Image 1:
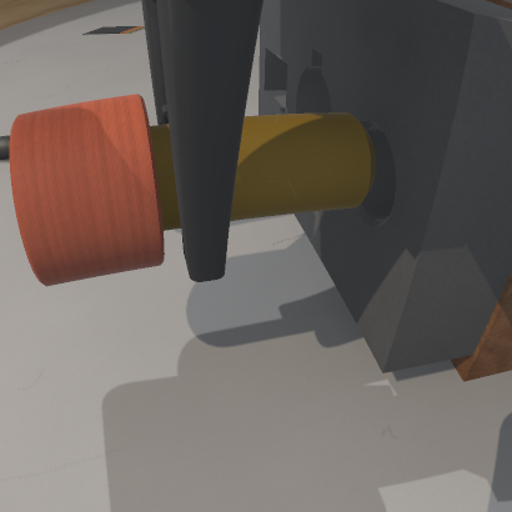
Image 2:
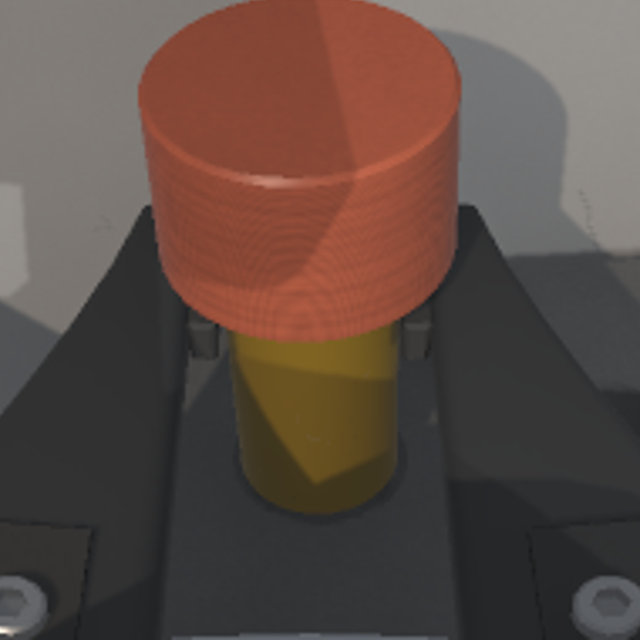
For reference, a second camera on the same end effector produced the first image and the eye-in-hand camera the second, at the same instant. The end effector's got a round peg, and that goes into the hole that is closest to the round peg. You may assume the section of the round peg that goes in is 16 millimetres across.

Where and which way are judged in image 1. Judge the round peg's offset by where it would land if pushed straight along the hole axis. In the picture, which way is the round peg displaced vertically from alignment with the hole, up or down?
Up
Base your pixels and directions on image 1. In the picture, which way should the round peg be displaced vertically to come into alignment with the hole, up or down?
Down
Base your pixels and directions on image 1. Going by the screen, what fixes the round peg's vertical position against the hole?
Bring it lower
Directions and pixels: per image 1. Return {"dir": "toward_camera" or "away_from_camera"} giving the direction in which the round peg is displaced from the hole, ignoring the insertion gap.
{"dir": "toward_camera"}
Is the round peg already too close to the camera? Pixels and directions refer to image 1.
Yes
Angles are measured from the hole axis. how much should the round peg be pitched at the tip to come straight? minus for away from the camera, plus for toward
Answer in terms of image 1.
+2°
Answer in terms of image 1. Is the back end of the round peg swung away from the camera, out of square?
No
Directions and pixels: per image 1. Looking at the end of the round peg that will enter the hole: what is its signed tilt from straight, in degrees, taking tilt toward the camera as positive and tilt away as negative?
-2°
